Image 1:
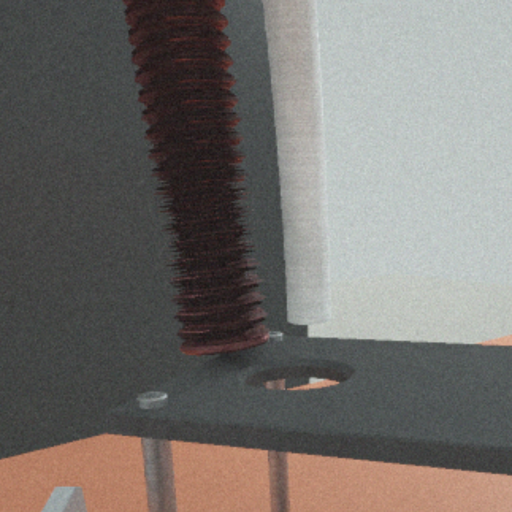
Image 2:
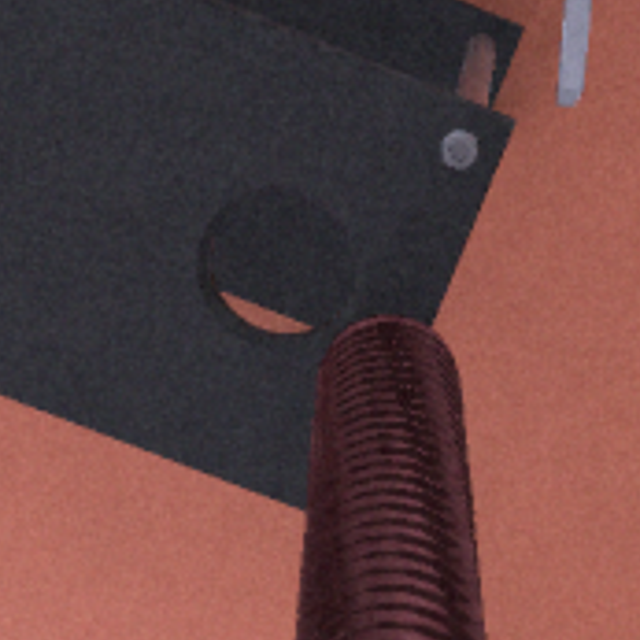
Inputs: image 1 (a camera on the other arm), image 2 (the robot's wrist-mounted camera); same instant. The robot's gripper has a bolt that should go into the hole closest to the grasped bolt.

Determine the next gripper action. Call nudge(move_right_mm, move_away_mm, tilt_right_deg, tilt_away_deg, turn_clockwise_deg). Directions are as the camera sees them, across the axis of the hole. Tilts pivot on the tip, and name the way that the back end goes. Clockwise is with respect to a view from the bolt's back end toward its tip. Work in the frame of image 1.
nudge(14.1, -15.2, 5, -3, 0)
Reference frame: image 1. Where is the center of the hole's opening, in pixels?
[296, 372]
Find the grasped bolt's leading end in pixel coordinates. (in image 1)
[225, 345]
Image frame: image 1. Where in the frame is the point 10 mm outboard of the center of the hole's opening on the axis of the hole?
[294, 322]
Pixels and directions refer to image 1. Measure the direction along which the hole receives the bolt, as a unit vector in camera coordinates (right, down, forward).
[0.03, 0.97, 0.25]
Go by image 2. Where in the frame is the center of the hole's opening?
[280, 270]
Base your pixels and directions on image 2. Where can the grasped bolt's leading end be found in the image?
[388, 378]
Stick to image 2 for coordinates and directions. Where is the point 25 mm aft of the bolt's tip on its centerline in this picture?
[389, 454]
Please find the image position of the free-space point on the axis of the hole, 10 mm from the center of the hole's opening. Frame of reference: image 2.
[269, 292]
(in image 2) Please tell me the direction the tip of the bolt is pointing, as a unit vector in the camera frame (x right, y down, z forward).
[0.00, -0.48, 0.88]
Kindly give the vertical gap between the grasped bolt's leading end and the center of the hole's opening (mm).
2.7
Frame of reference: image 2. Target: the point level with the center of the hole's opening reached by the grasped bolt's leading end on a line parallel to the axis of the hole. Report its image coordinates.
[390, 372]
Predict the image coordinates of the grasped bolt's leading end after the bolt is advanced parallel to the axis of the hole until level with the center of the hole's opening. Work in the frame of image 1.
[226, 358]
